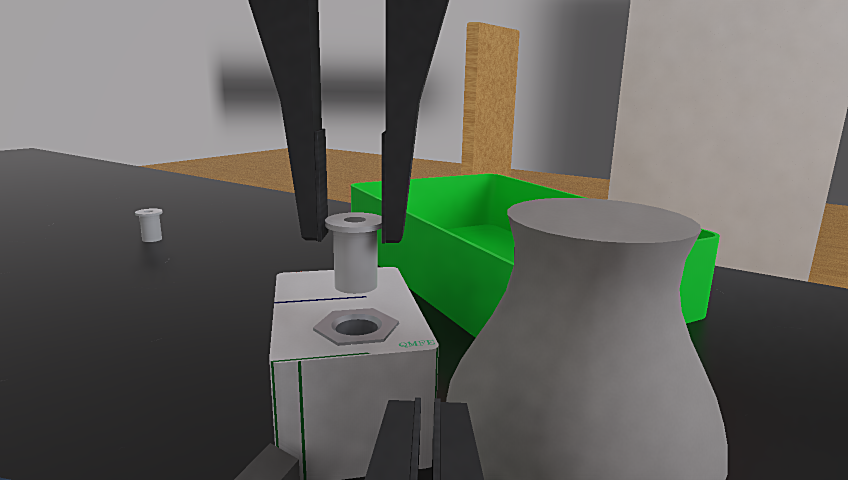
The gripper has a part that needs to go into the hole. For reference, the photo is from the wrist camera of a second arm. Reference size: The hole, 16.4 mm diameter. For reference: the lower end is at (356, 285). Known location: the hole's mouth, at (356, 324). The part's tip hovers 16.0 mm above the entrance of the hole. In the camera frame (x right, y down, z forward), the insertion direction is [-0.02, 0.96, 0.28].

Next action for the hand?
It's lined up and straight, so push it straight in.
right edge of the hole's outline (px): (377, 323)
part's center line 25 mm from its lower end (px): (355, 222)
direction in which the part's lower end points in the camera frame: [-0.02, 0.96, 0.28]
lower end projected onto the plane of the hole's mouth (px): (356, 324)
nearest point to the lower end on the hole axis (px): (356, 285)
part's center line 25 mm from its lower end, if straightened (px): (355, 222)
